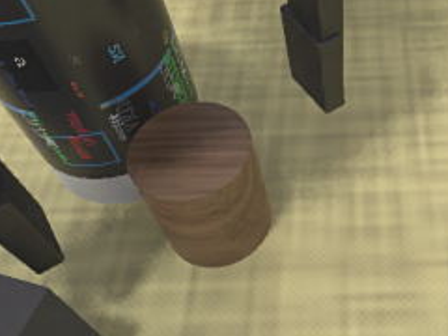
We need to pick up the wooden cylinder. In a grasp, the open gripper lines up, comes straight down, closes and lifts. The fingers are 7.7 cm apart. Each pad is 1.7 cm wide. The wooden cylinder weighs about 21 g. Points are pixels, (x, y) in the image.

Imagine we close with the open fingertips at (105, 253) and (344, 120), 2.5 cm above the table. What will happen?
It's held firmly, and lifts cleanly.
